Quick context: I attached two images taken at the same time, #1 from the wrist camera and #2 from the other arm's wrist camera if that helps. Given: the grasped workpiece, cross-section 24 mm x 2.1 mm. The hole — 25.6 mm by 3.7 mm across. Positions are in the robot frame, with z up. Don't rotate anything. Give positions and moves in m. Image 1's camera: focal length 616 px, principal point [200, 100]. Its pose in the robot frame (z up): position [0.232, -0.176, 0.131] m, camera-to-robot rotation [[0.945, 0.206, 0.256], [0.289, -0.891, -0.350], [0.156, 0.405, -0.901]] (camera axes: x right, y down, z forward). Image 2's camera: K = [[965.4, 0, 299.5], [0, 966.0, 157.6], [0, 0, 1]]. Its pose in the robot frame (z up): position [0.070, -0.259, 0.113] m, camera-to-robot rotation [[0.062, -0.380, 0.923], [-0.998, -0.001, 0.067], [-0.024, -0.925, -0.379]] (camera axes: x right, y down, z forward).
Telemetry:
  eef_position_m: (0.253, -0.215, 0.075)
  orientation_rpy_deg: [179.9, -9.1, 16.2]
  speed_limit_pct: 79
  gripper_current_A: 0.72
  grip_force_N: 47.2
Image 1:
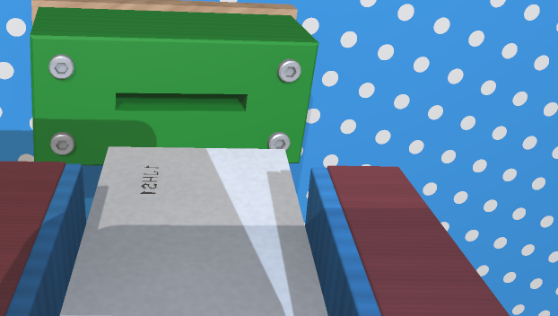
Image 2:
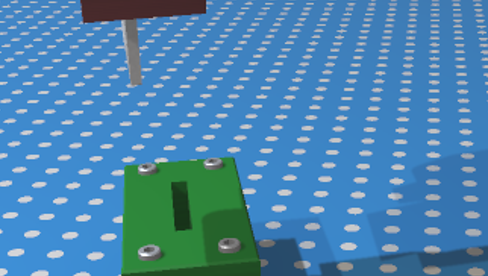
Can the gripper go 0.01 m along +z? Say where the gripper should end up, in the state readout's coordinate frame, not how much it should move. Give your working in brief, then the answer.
Now at (0.253, -0.215, 0.075)
Move by (0.000, 0.000, 0.010)
x: 0.253 + 0.000 = 0.253
y: -0.215 + 0.000 = -0.215
z: 0.075 + 0.010 = 0.085
Final answer: (0.253, -0.215, 0.085)
